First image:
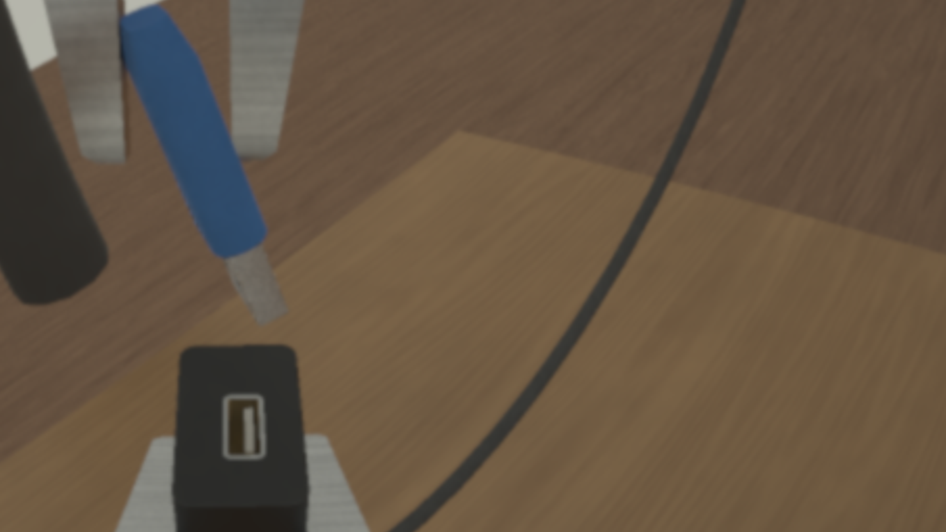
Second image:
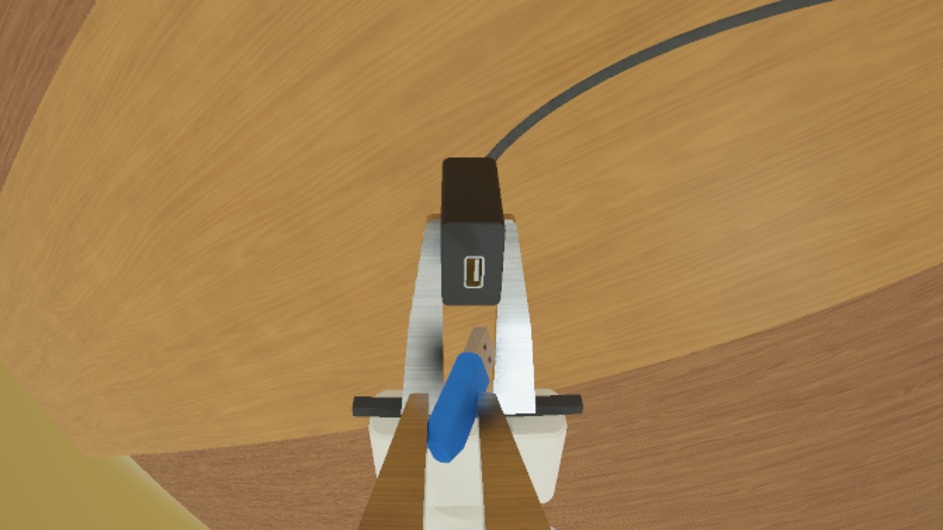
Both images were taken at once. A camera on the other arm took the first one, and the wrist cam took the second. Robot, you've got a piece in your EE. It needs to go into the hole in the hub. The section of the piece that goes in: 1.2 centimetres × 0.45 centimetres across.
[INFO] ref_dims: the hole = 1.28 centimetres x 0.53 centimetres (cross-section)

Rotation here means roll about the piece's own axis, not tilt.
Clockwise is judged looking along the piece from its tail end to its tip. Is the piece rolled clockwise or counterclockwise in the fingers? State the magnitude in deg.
17° counterclockwise
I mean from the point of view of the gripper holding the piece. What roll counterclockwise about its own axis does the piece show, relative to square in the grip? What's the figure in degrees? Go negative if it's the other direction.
17
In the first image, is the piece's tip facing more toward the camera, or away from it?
Away
